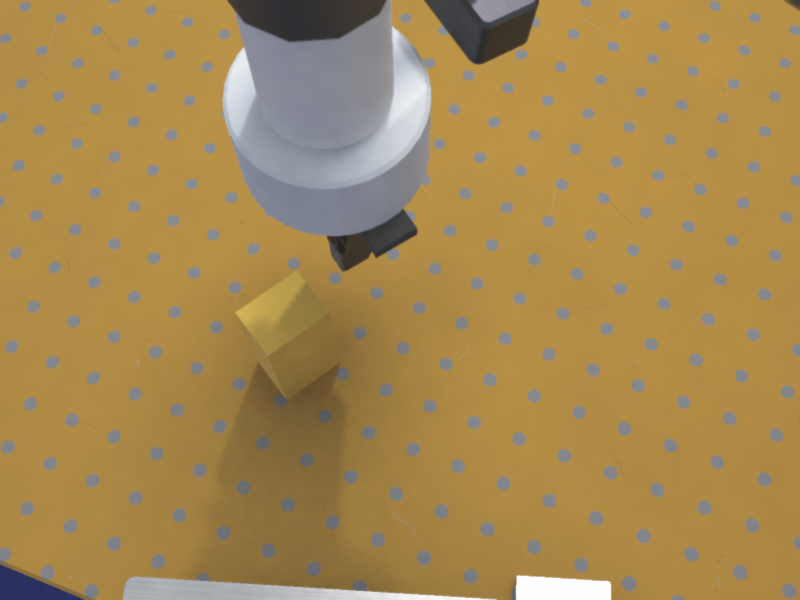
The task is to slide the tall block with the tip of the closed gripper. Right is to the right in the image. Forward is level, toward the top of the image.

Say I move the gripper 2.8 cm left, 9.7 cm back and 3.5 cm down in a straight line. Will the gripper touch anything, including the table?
Yes.
